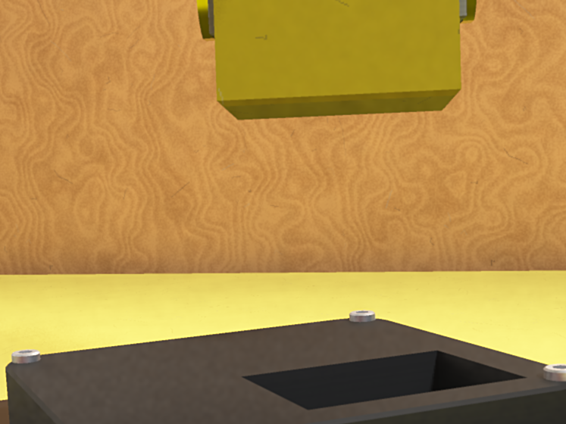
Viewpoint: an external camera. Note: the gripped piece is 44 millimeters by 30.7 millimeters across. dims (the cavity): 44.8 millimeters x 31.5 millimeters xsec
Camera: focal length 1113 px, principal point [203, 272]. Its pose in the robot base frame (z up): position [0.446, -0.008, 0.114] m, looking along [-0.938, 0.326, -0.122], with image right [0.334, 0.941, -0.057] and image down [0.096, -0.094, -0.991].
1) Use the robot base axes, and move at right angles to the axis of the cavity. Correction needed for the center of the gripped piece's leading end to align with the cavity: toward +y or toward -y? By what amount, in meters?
0.0013 m +y
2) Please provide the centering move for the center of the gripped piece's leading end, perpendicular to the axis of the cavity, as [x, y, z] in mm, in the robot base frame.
[10.3, 1.3, 0.0]
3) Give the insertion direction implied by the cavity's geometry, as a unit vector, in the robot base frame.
[0.00, 0.00, -1.00]
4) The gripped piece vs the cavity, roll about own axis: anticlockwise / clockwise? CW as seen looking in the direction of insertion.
clockwise
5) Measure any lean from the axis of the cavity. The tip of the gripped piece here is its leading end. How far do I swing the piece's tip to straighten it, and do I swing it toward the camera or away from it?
5°, away from the camera
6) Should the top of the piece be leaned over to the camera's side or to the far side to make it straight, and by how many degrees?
To the camera's side, 5 degrees.
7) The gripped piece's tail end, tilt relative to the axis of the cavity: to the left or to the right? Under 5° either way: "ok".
ok
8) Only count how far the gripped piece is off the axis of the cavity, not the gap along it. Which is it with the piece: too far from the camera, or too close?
Too far from the camera, 8.5 mm.
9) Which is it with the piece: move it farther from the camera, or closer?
Move it closer to the camera, 8.5 mm.
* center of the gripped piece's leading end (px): [338, 108]
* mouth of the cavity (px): [379, 377]
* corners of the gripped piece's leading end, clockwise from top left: [222, 106], [455, 95], [441, 110], [237, 120]
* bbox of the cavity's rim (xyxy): [241, 350, 527, 410]
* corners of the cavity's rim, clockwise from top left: [241, 376], [437, 350], [527, 377], [307, 410]
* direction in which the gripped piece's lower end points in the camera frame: [0.03, 1.00, 0.04]
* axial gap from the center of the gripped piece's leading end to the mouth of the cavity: 0.0517 m
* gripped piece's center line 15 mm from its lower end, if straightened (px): [334, 30]
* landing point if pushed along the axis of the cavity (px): [349, 368]
